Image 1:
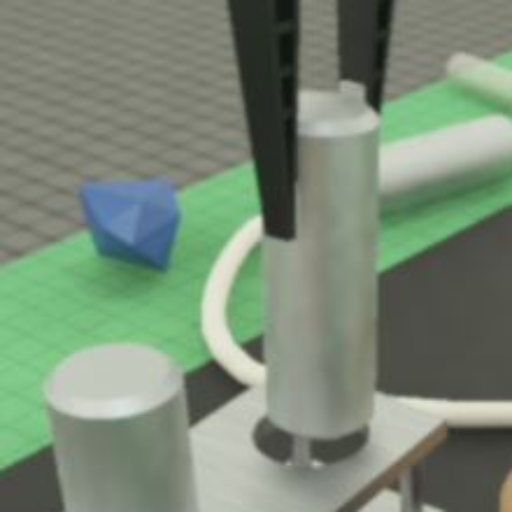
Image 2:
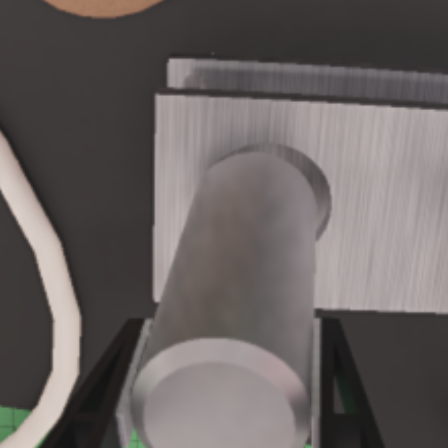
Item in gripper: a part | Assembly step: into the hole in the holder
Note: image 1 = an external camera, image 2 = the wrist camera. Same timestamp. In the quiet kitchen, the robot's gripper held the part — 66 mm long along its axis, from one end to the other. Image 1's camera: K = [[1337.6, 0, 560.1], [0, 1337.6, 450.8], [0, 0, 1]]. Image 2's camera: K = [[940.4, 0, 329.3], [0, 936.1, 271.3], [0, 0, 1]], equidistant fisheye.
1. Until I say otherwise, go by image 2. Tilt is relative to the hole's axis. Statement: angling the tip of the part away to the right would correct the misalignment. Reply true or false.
false

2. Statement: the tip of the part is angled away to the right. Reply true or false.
true

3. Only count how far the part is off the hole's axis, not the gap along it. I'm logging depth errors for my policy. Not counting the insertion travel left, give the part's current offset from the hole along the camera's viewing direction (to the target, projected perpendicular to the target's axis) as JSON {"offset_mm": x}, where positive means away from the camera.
{"offset_mm": -1}

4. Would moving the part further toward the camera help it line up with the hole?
No

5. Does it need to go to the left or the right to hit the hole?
right

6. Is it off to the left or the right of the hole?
left

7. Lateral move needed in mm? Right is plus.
2 mm
